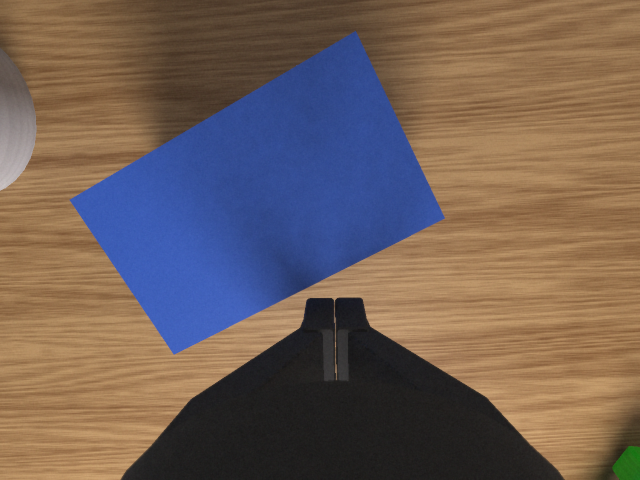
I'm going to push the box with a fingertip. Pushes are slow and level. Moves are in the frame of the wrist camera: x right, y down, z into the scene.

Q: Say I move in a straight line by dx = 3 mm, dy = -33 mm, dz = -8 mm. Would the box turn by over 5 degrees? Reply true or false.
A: true
